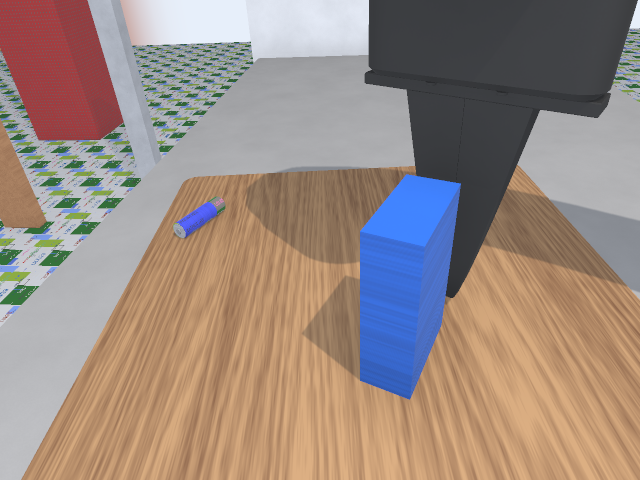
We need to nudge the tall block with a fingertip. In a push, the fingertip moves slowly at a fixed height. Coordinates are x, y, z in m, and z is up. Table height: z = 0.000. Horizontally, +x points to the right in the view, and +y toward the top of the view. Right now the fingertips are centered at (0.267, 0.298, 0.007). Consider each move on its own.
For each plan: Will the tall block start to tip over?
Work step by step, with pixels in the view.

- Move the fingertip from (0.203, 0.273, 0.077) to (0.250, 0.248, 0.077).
Center of mass: (408, 286)
Path: (344, 222) to (450, 246)
The push is 0.077 m up, and the edge of the base is 0.014 m past the center of mass.
Tipping takes table friction over about 0.2, and most tables have more.
Answer: Yes

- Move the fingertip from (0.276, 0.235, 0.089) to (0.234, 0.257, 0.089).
Center of mass: (408, 286)
Path: (523, 239) to (411, 215)
The push is 0.089 m up, and the edge of the base is 0.014 m past the center of mass.
Tipping takes table friction over about 0.2, and most tables have more.
Answer: Yes
